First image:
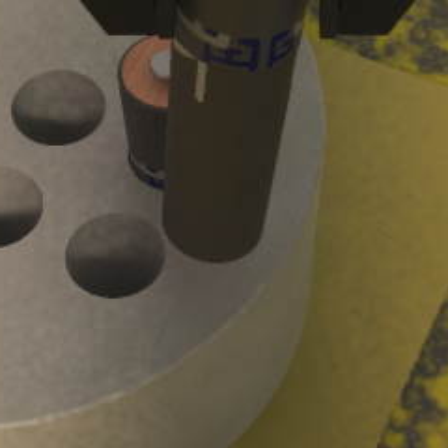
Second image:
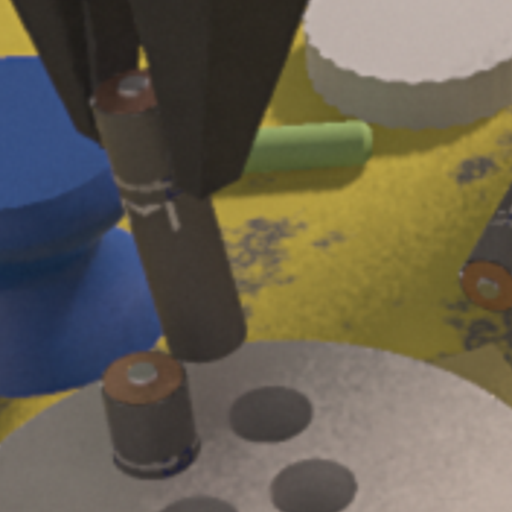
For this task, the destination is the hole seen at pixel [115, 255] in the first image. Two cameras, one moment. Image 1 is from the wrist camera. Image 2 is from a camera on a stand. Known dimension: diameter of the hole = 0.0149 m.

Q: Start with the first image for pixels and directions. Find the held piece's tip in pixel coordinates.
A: [212, 222]
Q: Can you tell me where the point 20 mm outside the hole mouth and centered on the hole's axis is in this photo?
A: [95, 162]
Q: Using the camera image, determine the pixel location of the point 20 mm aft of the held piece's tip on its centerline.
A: [226, 114]
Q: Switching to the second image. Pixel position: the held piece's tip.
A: [208, 339]
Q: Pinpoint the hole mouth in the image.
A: [270, 414]
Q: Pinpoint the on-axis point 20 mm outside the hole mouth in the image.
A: [258, 325]
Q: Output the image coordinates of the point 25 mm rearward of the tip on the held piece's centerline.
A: [173, 220]
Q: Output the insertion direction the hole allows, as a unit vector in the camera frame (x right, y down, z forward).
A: [-0.01, 0.71, 0.71]
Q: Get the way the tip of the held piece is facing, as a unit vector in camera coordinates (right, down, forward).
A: [0.11, 0.73, 0.68]
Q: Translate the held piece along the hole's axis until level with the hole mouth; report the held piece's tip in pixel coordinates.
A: [214, 376]
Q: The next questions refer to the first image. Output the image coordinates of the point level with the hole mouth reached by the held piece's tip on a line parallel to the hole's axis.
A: [214, 259]
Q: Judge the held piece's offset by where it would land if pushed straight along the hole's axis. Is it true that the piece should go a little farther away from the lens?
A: Yes
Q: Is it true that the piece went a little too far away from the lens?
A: No
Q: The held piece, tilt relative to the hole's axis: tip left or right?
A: Left
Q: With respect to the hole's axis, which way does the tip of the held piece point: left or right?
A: Left
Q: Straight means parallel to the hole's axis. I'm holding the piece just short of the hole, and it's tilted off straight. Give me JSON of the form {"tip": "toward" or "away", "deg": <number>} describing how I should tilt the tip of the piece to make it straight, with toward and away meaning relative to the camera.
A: {"tip": "away", "deg": 1.7}
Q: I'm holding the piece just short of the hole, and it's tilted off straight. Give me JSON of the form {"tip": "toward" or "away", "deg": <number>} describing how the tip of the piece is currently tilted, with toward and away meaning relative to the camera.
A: {"tip": "toward", "deg": 1.7}
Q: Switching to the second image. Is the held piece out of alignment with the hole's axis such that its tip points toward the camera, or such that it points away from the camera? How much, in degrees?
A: Toward, 3.5°
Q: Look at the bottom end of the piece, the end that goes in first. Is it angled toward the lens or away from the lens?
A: toward
